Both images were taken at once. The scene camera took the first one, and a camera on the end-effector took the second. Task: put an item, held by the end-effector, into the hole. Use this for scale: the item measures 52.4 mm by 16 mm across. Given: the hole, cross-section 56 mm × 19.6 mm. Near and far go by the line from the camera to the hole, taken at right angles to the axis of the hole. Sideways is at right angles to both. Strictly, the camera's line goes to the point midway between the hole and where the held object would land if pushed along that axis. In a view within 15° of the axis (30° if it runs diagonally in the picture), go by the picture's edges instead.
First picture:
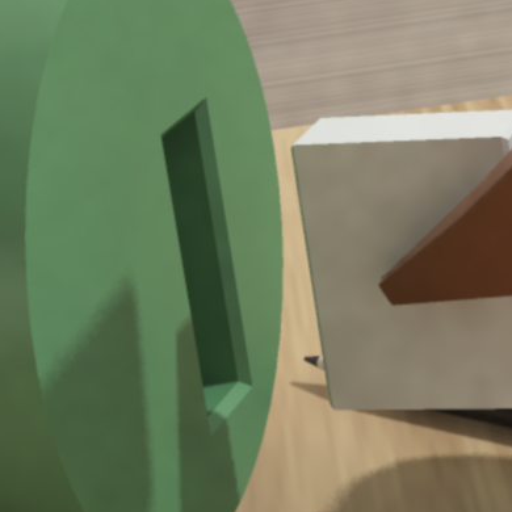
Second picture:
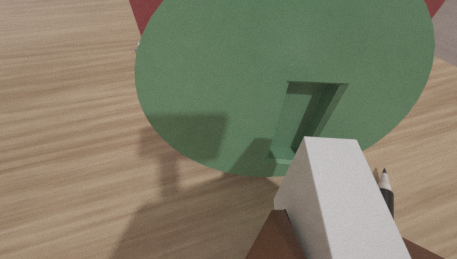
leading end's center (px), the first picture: (322, 264)
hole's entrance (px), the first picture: (208, 266)
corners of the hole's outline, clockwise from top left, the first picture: (166, 141), (204, 110), (247, 381), (213, 422)
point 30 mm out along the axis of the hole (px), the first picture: (358, 262)
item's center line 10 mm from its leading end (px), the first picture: (372, 263)
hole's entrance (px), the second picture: (295, 132)
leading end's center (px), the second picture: (304, 175)
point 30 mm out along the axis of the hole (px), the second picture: (307, 191)
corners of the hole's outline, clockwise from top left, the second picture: (289, 85), (341, 87), (299, 163), (267, 161)
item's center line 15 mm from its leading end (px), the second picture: (311, 212)
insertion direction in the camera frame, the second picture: [0.08, -0.76, 0.65]
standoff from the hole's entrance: 23 mm
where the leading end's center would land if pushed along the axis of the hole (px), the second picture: (295, 133)
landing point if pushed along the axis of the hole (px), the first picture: (208, 267)
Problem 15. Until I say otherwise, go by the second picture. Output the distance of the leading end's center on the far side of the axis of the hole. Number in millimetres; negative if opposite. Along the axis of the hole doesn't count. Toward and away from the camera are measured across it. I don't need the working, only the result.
0
